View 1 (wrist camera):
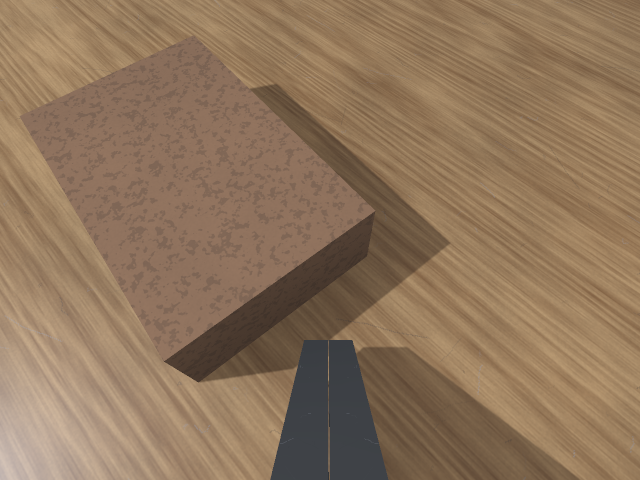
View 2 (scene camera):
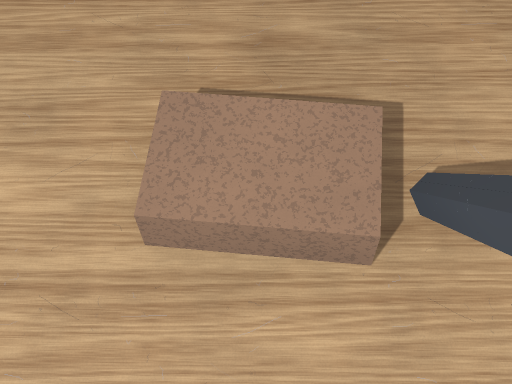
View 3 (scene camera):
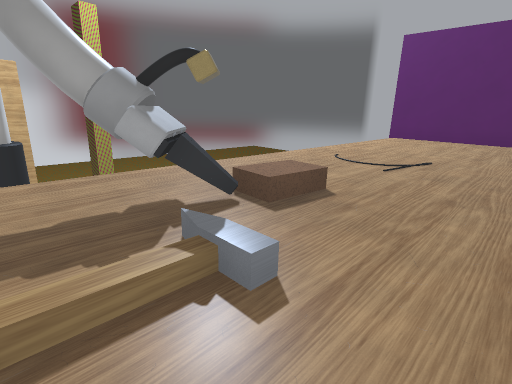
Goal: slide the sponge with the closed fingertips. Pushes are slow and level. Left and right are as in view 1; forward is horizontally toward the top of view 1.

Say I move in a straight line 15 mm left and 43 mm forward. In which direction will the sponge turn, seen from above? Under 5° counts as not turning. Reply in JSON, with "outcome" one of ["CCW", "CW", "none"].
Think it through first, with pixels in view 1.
The push goes from [328, 358] to [282, 230].
In view 1, it goes mostly up.
The center of mass is at [195, 187]. Projected to the push's height, it's at [198, 193].
The push's line passes right of the center of mass.
Pushing up, right of the center of mass, turns it counterclockwise.
Answer: {"outcome": "CCW"}
